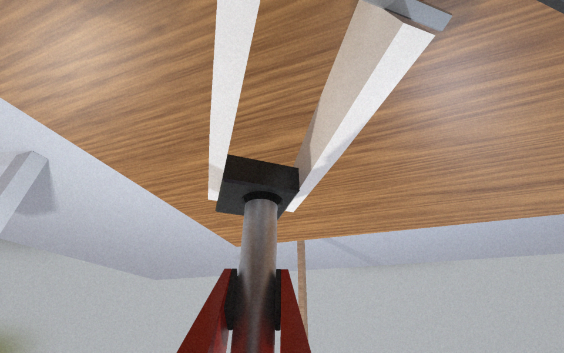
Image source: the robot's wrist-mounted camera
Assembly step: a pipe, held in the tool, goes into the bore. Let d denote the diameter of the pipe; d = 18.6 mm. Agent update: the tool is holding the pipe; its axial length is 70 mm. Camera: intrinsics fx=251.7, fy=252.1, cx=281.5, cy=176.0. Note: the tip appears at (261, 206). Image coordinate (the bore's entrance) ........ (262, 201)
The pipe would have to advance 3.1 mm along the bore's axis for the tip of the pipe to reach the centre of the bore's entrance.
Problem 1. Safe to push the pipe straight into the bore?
Yes. It's lined up and straight, so guide it straight in.

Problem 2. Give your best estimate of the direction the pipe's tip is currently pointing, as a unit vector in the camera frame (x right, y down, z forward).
[0.01, -0.83, 0.56]

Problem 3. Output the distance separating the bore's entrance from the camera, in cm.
14.8 cm

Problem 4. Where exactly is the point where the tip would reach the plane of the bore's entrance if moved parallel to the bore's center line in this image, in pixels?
(261, 201)
